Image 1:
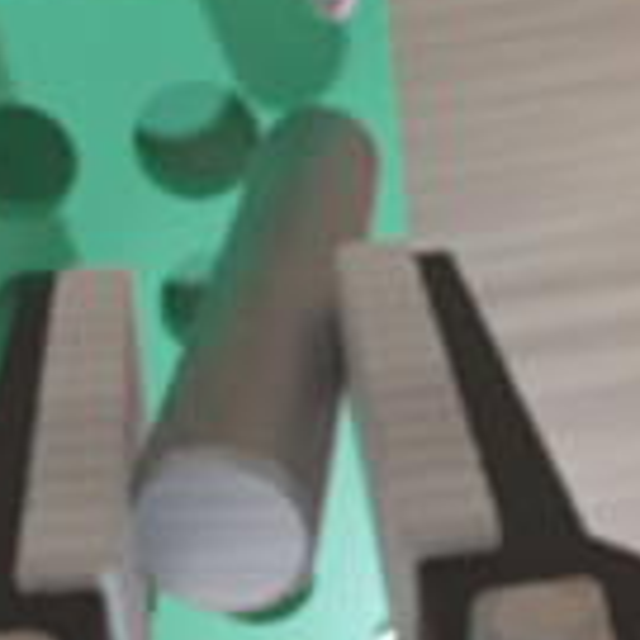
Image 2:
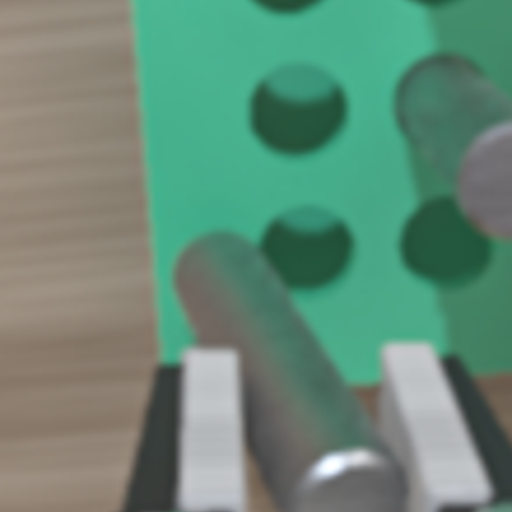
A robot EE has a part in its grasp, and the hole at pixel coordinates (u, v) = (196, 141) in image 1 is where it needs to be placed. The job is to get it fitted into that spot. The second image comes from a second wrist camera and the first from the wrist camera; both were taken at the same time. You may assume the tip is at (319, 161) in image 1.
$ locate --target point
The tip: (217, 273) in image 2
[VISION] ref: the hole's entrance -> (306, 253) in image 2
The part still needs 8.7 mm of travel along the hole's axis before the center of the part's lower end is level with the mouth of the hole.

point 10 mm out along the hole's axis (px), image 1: (196, 176)
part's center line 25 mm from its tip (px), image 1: (294, 255)
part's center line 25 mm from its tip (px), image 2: (255, 340)
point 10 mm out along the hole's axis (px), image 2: (312, 273)
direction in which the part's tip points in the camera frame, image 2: [-0.05, -0.30, 0.95]
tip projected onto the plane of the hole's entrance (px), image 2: (216, 256)
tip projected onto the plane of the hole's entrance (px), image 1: (313, 131)
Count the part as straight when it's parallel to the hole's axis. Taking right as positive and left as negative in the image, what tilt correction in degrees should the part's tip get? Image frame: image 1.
-9.2°
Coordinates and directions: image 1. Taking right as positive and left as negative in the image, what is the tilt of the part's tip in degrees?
9.2°
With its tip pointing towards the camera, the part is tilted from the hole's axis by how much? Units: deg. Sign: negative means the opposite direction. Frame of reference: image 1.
-3.3
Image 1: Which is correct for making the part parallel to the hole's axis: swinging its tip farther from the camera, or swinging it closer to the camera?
closer
